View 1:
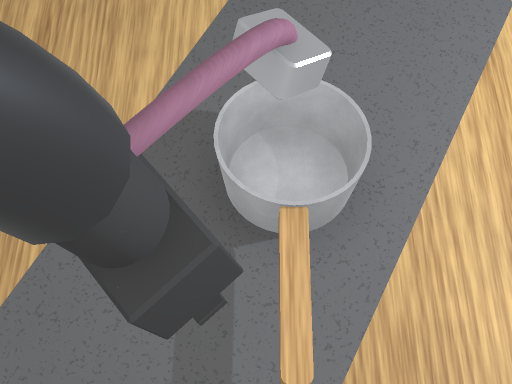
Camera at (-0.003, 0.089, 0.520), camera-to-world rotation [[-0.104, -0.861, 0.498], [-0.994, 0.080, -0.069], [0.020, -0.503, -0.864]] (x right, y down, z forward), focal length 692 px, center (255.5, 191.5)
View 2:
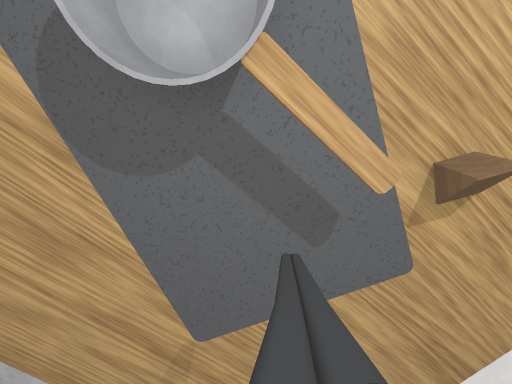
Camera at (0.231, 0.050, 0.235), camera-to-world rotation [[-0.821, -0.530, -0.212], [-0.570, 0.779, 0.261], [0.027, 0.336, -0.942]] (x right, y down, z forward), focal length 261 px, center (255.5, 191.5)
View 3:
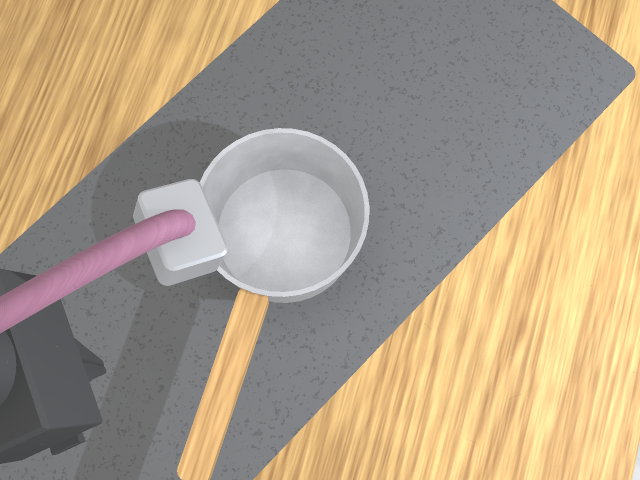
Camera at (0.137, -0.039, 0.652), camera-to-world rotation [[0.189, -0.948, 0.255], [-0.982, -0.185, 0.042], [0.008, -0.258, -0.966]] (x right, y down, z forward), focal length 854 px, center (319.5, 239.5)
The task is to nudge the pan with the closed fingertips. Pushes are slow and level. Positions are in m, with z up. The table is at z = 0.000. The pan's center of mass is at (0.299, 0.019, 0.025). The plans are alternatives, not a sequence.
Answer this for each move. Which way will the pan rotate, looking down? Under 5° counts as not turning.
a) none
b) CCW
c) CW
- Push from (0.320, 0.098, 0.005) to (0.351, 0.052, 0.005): c
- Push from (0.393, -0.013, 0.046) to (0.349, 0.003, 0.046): a
